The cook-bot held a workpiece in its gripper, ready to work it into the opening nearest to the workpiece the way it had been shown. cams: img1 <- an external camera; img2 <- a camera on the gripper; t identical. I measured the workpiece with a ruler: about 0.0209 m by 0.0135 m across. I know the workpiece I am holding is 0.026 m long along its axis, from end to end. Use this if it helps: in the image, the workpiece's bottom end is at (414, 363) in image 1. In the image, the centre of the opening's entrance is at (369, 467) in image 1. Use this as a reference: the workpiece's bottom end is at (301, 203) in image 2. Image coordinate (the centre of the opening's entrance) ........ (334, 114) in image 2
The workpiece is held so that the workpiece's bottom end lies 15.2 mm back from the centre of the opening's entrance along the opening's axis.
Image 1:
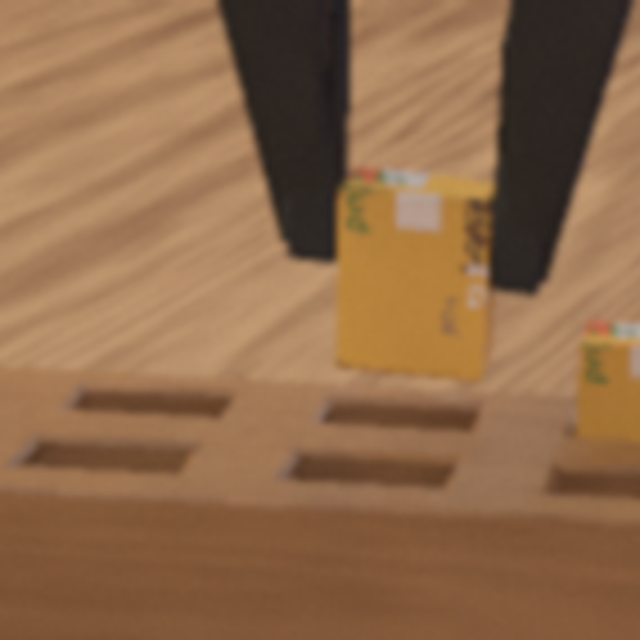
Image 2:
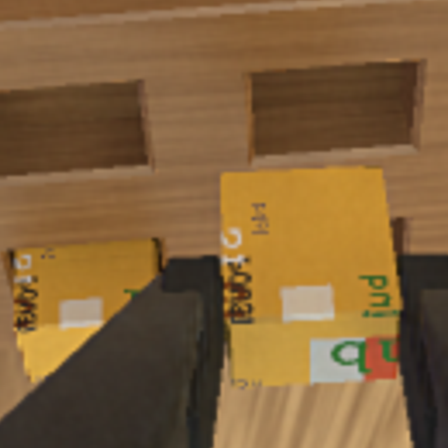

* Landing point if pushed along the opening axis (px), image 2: (289, 126)
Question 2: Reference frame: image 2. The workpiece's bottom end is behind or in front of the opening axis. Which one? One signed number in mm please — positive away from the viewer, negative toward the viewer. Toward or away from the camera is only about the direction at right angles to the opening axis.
1
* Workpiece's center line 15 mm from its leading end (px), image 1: (418, 259)
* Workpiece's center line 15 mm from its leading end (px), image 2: (308, 286)
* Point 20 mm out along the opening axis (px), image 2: (353, 216)
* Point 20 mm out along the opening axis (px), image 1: (367, 330)
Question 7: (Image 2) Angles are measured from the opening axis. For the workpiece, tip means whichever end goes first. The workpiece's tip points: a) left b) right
b
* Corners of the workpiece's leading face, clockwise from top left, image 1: (351, 346), (487, 359), (477, 382), (339, 368)
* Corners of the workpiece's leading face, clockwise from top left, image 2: (224, 173), (376, 165), (373, 231), (230, 238)
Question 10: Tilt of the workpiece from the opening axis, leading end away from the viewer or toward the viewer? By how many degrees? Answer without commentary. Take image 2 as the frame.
1.3 degrees away
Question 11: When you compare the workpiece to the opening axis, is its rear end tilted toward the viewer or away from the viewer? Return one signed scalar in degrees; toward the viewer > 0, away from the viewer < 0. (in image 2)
1.3
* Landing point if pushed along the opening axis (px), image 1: (415, 467)
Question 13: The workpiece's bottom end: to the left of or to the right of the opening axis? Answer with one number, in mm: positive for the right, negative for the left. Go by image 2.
-7
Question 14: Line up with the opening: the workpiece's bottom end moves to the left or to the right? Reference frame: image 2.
Right
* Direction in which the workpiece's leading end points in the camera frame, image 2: [-0.07, -0.77, 0.63]
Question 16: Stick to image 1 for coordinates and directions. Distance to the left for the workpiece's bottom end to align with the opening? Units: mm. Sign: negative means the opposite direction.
7
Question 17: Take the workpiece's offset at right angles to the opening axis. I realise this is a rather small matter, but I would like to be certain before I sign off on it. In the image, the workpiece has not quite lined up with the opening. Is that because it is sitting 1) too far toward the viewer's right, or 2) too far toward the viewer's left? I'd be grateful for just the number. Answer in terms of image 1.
1
